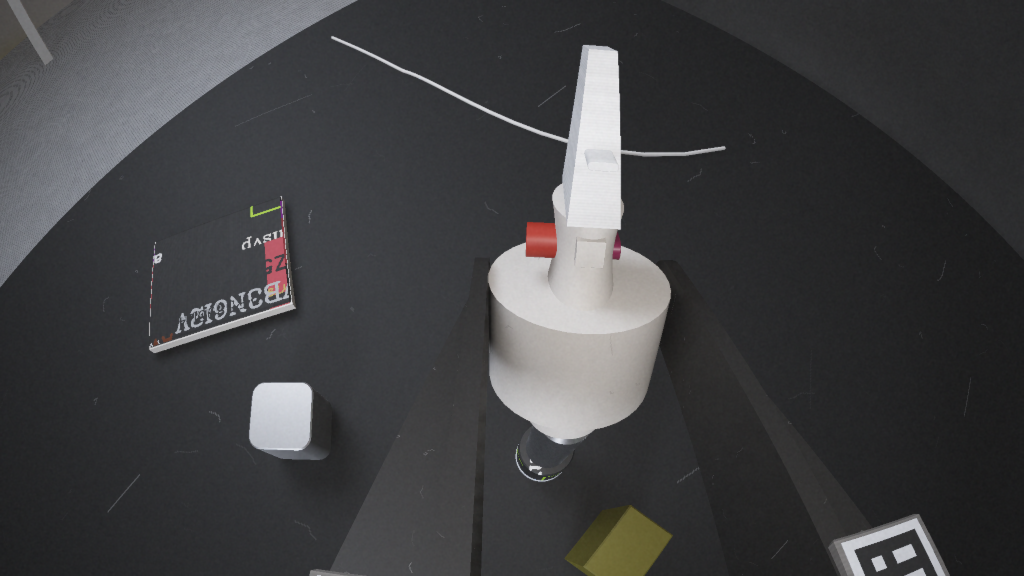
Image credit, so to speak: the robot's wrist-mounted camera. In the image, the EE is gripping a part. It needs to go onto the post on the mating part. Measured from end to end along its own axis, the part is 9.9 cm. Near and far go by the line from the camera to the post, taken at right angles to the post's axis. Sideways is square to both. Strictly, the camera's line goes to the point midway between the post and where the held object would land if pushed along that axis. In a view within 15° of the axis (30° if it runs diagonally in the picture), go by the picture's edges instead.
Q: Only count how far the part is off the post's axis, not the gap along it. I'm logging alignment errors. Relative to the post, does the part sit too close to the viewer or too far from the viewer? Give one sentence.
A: It sits too close to the viewer.
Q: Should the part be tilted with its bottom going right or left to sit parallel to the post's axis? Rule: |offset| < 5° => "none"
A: Left
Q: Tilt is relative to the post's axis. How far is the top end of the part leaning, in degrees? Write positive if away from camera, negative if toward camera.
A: +25°
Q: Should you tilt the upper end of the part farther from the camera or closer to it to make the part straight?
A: closer
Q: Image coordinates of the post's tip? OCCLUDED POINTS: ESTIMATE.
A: (567, 414)
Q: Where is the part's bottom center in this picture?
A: (564, 410)
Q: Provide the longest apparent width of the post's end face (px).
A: 49
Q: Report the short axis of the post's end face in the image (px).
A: 47
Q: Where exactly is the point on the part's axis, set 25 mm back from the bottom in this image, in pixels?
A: (572, 346)
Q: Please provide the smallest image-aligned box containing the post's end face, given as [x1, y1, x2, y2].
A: [542, 391, 591, 439]
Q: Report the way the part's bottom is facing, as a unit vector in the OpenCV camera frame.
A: [-0.01, 0.85, 0.53]
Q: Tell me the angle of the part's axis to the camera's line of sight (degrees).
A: 43
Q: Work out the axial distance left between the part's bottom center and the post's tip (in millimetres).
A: 6.7
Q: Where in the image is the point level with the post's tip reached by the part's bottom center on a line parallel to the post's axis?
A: (561, 416)
